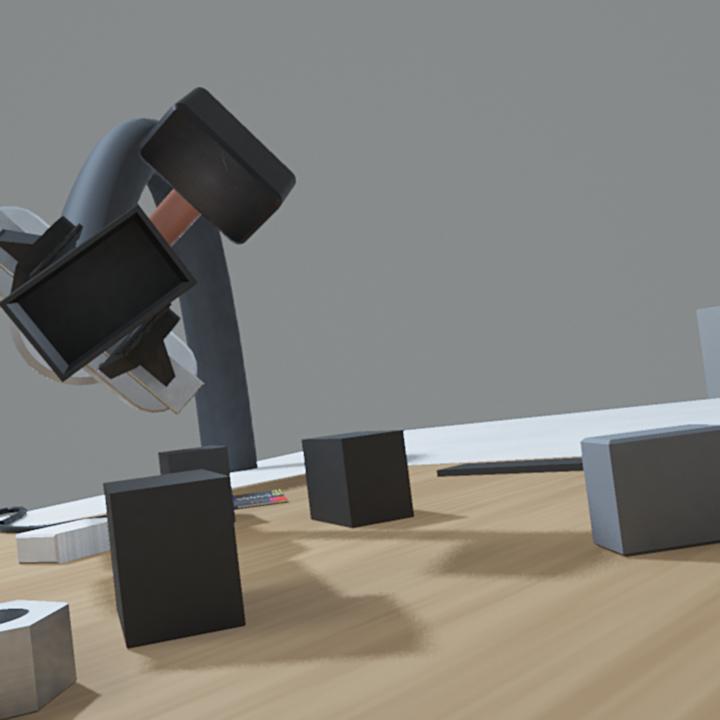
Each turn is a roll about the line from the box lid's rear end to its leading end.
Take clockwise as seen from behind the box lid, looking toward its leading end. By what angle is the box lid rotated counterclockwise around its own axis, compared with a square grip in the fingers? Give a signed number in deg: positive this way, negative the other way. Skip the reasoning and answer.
11

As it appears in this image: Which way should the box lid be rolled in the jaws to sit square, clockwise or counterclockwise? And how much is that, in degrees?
Counterclockwise, 11 degrees

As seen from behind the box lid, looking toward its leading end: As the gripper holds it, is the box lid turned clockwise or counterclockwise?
Counterclockwise
